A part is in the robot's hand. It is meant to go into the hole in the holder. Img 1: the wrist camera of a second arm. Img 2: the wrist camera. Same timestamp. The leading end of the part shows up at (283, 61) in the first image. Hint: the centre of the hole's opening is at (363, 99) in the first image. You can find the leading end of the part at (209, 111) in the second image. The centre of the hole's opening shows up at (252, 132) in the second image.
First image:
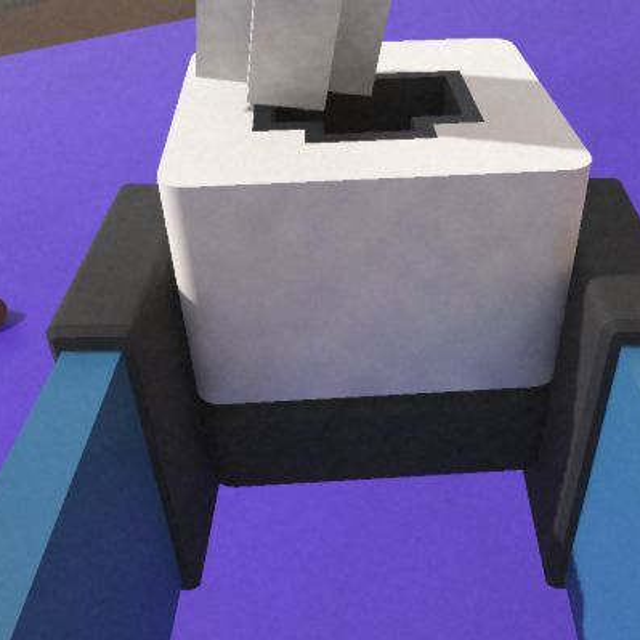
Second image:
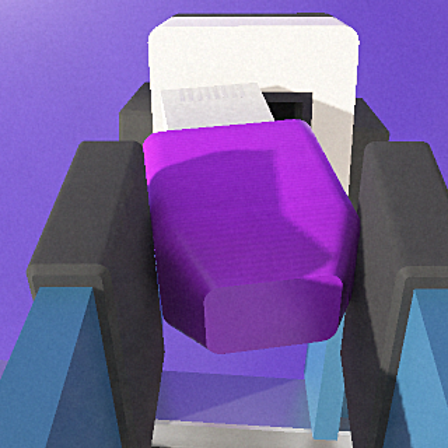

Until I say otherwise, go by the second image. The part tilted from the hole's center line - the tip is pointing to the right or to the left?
Left

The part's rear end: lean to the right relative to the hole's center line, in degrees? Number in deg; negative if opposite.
+10

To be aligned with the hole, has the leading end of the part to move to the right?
Yes

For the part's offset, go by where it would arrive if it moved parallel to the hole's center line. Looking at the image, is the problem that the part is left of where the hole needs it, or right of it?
It's left of it.

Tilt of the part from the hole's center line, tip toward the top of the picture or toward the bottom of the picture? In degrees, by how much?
Up, 14 deg

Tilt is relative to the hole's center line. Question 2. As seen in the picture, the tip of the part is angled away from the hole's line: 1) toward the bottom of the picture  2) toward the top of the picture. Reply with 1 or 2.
2

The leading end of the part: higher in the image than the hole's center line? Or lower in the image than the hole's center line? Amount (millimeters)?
Higher, 2.8 mm

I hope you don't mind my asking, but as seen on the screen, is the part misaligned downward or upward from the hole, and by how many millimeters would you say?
Upward, 2.8 mm
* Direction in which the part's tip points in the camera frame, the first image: [-0.18, 0.59, 0.79]
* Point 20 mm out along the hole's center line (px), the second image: (254, 174)
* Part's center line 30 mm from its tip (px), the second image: (254, 254)
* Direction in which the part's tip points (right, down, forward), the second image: [-0.17, -0.66, 0.73]
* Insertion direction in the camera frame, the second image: [0.01, -0.47, 0.88]
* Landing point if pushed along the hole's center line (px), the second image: (210, 109)
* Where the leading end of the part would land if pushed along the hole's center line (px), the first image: (285, 87)

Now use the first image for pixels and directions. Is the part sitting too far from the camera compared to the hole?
Yes

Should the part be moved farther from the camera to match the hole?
No
